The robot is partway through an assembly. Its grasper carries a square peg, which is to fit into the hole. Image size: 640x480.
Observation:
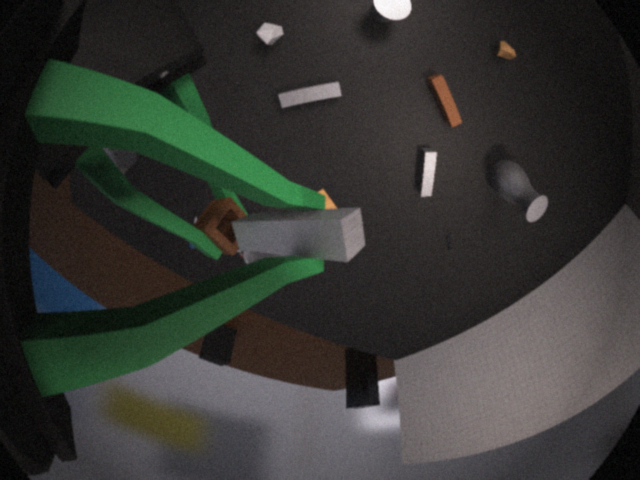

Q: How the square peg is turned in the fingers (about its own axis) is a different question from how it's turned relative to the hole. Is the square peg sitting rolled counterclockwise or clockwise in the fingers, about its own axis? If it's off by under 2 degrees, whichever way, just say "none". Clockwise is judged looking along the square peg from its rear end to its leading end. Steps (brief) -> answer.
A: Across its leading end, its midline runs from (242, 217) to (250, 243)
Square in the fingers, that would run from (246, 216) to (246, 245)
So it's rolled about 21° counterclockwise
=> counterclockwise

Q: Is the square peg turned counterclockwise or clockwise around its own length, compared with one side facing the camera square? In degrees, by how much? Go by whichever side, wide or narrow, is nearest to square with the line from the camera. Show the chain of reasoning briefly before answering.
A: Across its leading end, its midline runs from (242, 217) to (250, 243)
Square to the camera, that would run from (246, 216) to (246, 245)
So it's rolled about 21° counterclockwise
=> 21 degrees counterclockwise

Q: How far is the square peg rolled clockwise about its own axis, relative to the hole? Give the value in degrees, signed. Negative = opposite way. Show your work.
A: Across its leading end, its midline runs from (242, 217) to (250, 243)
Matched to the hole, that would run from (237, 221) to (254, 239)
So it's rolled about 30° clockwise
=> 30

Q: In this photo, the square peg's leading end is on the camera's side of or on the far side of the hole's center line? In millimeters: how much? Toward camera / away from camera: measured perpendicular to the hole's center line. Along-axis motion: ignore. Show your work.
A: Leading end at (246, 230), hole at (231, 226)
Gap along the axis ≈ 20.2 mm
Pushed straight in, it lands at (228, 230)
Its miss has a component of 2.9 px towards the camera
Scale that way ≈ 1.27 px/mm
Offset = 2.9 / 1.27 = 2.3 mm
=> 2.3 mm to the camera's side

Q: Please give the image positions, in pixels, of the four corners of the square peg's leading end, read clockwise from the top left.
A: (231, 222), (253, 213), (260, 238), (239, 249)

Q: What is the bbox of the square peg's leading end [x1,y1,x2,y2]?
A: [231, 213, 260, 249]

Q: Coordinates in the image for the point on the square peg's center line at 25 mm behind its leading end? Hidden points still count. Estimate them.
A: (275, 231)

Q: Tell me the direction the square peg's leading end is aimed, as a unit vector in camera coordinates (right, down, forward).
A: [-0.79, -0.03, 0.62]

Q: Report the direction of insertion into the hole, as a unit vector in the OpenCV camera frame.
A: [-0.79, -0.03, 0.62]

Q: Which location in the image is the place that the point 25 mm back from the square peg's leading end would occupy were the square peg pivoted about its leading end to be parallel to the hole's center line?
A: (275, 231)
